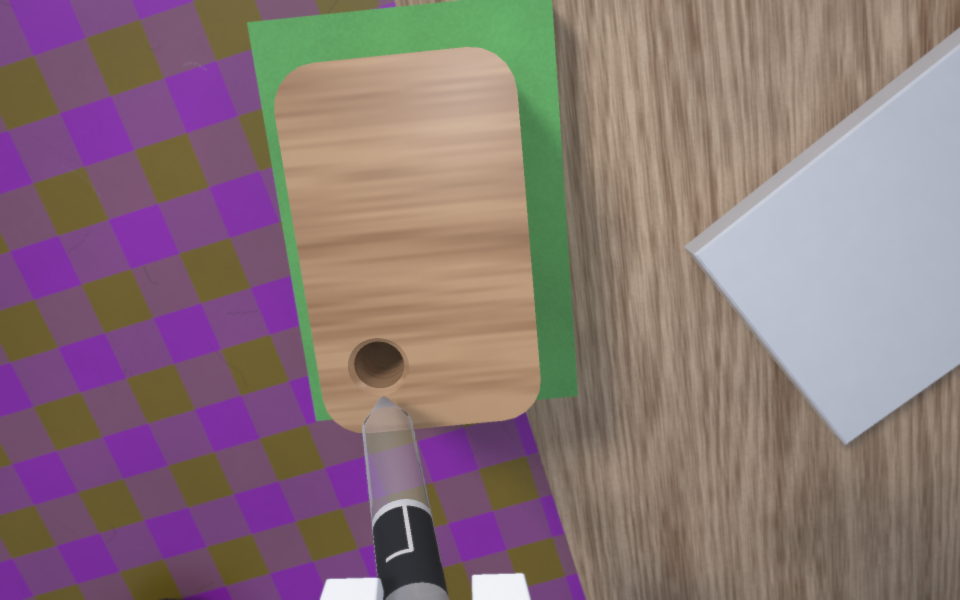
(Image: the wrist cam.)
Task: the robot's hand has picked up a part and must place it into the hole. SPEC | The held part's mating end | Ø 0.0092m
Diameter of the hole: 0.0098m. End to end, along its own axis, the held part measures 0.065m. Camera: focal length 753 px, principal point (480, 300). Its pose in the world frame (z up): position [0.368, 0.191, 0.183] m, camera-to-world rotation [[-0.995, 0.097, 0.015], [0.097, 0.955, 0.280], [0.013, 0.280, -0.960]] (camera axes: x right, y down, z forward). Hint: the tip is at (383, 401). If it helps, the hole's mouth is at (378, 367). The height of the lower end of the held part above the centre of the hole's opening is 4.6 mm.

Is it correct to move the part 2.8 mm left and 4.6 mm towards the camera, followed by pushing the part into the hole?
Not yet. Tilt the part's tail end 14° left and 8° towards the camera, pivoting on its tip. Then make that move, and guide it straight in.

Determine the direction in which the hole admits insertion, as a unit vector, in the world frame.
[0.00, 0.00, -1.00]

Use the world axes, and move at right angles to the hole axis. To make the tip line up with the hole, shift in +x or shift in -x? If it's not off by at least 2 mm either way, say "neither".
neither

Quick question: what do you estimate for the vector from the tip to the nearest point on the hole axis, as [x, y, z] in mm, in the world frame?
[0.8, -5.3, 0.0]

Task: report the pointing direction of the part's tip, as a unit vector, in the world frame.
[0.17, -0.22, -0.96]
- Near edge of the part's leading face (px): (385, 396)
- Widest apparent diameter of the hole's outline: 51 px
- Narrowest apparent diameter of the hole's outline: 47 px
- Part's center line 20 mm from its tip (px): (394, 470)
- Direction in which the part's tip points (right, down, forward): [-0.20, -0.46, 0.86]
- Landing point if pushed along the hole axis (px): (386, 392)
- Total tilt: 16°
